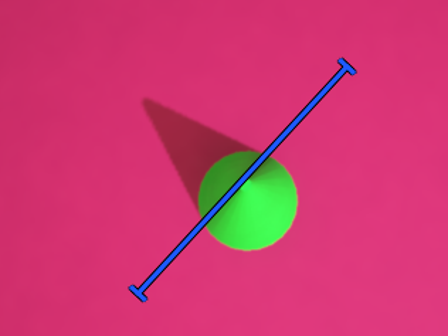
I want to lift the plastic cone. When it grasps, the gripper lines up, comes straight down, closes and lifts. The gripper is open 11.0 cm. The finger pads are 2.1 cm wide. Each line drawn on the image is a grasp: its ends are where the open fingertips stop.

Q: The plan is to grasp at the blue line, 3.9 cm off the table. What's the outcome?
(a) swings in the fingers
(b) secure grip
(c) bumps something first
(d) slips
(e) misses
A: b
